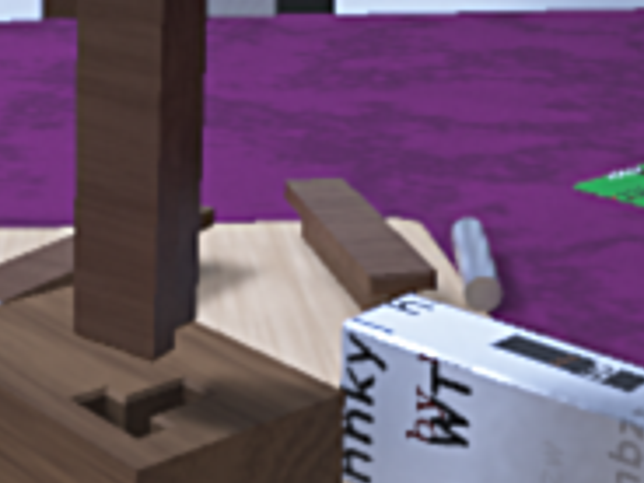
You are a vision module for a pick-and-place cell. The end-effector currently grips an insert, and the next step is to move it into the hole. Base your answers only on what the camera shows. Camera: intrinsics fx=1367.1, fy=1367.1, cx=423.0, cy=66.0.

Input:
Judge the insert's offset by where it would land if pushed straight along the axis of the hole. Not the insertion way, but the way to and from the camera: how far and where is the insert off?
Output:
4.5 mm too far from the camera
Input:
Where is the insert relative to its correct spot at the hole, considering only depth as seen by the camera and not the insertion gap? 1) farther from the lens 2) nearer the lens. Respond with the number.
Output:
1
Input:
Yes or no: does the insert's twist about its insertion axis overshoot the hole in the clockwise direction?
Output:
No
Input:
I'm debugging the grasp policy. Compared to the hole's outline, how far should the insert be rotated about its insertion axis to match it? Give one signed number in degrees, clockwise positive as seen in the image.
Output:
14°
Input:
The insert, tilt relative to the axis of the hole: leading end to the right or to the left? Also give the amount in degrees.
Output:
left, 1°
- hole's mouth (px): [152, 401]
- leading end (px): [147, 335]
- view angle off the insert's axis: 67°
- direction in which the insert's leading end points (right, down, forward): [-0.07, 0.98, 0.21]
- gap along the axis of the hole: 10.5 mm
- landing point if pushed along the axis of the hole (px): [147, 390]
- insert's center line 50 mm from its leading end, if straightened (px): [149, 57]
